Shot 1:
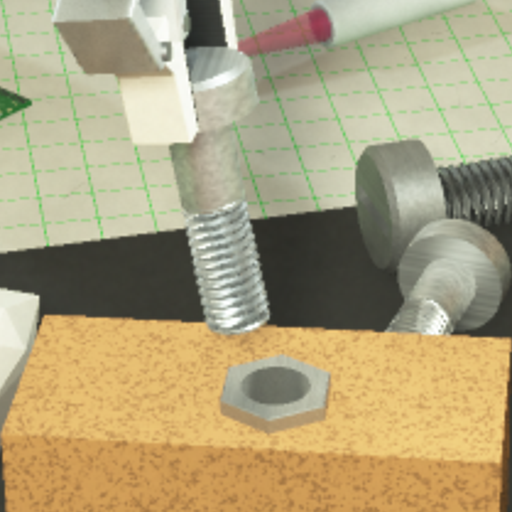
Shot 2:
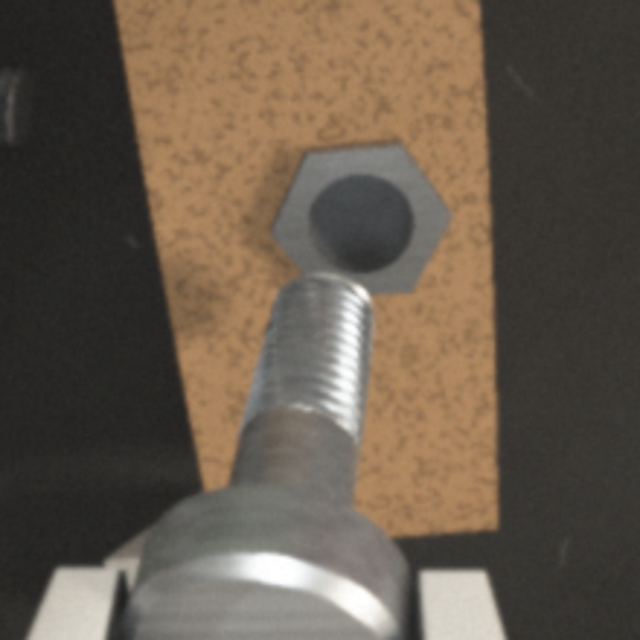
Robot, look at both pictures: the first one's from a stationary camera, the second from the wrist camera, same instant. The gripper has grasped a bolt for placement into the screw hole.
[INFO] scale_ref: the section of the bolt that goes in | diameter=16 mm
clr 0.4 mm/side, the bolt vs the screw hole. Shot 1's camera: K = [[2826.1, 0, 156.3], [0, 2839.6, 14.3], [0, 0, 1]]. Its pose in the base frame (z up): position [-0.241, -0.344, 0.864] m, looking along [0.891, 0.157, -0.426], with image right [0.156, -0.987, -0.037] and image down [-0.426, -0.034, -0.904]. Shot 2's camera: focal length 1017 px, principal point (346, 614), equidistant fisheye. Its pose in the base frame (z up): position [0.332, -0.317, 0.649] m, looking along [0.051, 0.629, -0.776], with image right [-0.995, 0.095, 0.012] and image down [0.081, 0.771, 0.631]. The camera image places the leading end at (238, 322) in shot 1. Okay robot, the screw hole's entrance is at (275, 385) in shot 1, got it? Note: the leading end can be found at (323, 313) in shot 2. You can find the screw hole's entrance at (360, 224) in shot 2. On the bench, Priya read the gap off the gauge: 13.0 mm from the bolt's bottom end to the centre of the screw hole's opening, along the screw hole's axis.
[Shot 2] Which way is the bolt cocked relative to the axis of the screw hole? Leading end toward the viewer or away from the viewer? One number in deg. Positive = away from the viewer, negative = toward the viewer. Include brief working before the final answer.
If it were straight, the bolt would be seen about 22° from end-on
It's seen about 34° from end-on
Its rear end leans 34 - 22 = 12° away from the viewer, so its leading end points toward the viewer
Final answer: -12
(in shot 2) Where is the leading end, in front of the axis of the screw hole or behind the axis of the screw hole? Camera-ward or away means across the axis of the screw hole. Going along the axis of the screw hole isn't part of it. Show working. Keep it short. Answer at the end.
Shot 2: leading end at (323, 313), screw hole at (360, 224)
Shot 1: leading end at (238, 322), screw hole at (275, 385)
Let g be the gap along the axis, d the offset away from shot 2's camera, and s the offset to the right in shot 2
s ≈ -6.1 mm
In shot 2 it looks 13.1 mm out along the axis: 0.3 g + 0.95 d + 0.06 s = 13.1
In shot 1 it looks 15.3 mm out along the axis: 0.84 g + 0.11 d - 0.53 s = 15.3
Solving: g = 13.0 mm, d = 10.1 mm
Final answer: Behind
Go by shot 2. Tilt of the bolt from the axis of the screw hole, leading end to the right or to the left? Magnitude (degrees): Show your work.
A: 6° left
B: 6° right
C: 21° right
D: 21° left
Leading end at (323, 313)
50 mm back along its center line: (280, 554)
If it were straight, that would be at (320, 489)
The difference has a component of 44.7 px to the left
At about 8.98 px/mm, that's 44.7 / 8.98 = 5.0 mm
Its rear end leans asin(5.0 / 50) = 6° that way, so its leading end points to the right
Final answer: B
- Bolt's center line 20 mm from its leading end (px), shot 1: (222, 246)
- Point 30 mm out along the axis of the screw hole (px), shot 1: (273, 277)
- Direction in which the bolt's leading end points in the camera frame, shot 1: [0.20, 0.94, 0.29]
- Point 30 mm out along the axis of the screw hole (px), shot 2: (366, 291)
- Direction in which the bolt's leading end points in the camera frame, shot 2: [0.08, -0.77, 0.64]
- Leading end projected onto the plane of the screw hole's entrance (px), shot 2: (324, 283)
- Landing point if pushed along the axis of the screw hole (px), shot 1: (240, 368)
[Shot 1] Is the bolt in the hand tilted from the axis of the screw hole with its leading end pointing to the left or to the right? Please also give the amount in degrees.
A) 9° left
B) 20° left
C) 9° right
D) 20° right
C
